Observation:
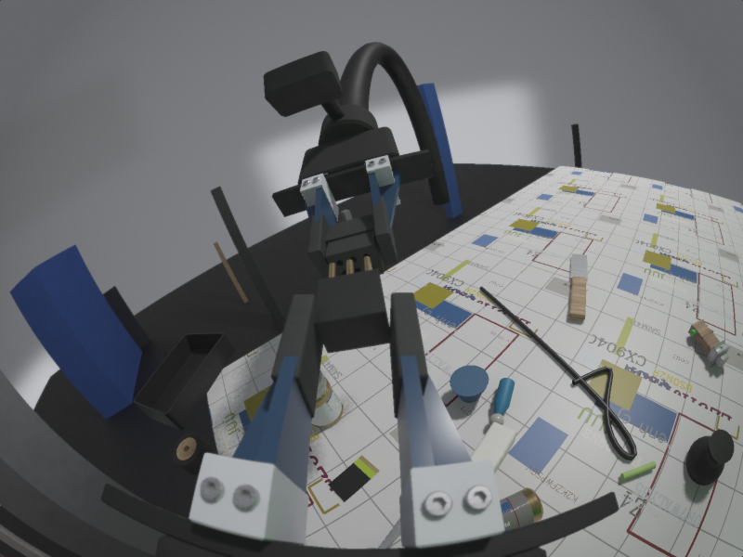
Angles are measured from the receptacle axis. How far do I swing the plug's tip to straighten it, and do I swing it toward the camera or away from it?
2°, toward the camera
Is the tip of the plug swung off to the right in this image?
No.
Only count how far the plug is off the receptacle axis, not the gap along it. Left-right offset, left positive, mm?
1.8 mm
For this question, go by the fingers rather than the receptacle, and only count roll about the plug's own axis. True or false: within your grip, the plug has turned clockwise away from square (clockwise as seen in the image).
False
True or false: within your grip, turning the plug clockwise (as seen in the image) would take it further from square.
False
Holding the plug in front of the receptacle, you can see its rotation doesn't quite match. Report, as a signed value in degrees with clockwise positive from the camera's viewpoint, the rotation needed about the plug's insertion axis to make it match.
-6 degrees
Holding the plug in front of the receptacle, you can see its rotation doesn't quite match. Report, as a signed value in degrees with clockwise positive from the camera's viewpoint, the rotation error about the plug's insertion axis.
+6 degrees
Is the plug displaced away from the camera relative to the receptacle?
No
